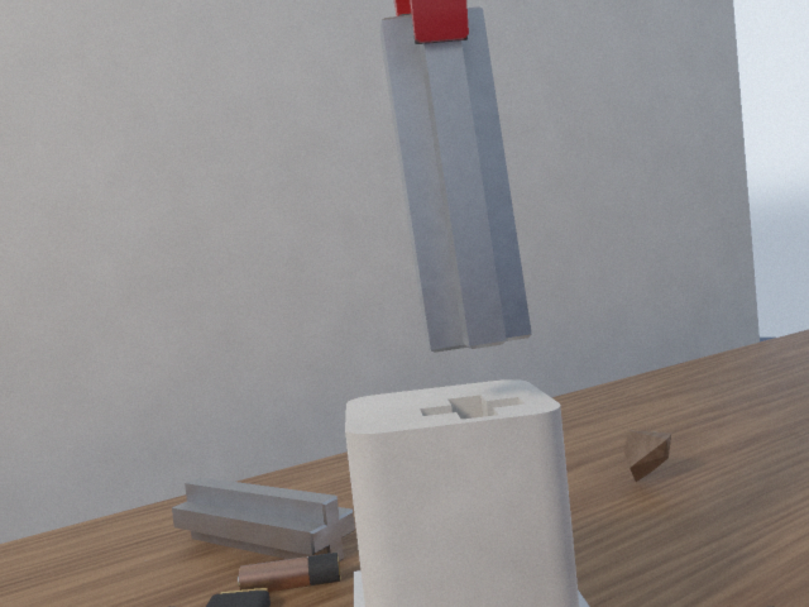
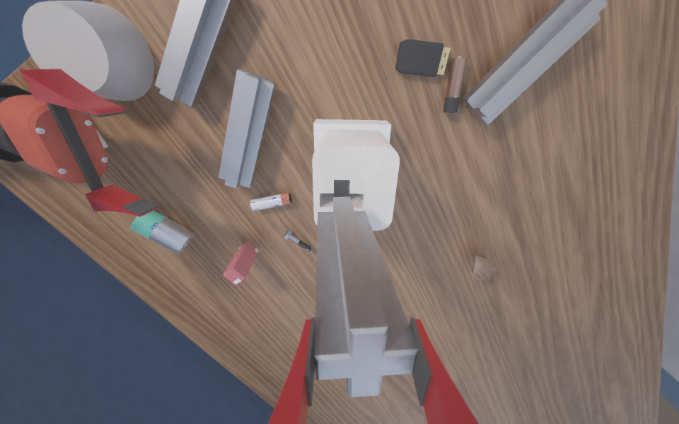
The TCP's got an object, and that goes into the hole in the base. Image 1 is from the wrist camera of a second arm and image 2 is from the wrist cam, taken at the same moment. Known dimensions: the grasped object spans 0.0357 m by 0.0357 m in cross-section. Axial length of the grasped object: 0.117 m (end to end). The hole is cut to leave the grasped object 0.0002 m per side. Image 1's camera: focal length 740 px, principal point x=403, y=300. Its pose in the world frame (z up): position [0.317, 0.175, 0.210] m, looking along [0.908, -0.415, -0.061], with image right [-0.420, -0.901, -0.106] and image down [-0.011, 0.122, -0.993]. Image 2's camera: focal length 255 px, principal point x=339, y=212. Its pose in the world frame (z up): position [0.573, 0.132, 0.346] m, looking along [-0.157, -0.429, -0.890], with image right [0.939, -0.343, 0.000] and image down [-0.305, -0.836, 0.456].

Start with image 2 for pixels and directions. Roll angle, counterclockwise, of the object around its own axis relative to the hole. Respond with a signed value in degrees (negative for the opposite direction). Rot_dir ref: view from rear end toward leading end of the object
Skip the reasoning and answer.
1

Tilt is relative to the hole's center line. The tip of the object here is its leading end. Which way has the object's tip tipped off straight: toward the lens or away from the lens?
Away from the lens, by 2°.

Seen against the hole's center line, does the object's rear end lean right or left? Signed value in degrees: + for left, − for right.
-4

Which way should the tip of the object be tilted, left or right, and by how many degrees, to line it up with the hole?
Right, 4 degrees

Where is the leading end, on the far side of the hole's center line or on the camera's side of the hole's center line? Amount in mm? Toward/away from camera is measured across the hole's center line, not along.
Far side, 4.7 mm

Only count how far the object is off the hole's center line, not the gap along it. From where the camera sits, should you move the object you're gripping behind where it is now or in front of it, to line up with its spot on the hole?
In front

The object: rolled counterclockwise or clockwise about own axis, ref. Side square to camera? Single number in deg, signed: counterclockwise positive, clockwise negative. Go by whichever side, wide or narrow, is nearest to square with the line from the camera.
-9

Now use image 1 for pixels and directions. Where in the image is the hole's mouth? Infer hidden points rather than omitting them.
x=471, y=406

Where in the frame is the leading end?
x=478, y=344

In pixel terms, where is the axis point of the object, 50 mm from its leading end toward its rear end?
x=457, y=204

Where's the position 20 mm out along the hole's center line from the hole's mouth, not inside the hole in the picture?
x=466, y=350

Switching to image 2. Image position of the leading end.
x=341, y=218

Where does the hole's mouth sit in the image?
x=341, y=200

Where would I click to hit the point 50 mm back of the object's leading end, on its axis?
x=347, y=256

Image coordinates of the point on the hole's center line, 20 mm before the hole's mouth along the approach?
x=341, y=211

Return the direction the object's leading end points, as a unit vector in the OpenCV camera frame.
[-0.07, -0.42, 0.90]

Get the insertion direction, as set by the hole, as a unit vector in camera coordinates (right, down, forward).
[0.00, -0.46, 0.89]

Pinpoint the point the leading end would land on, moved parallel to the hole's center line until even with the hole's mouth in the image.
x=341, y=205

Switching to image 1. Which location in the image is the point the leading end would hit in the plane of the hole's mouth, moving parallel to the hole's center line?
x=484, y=404
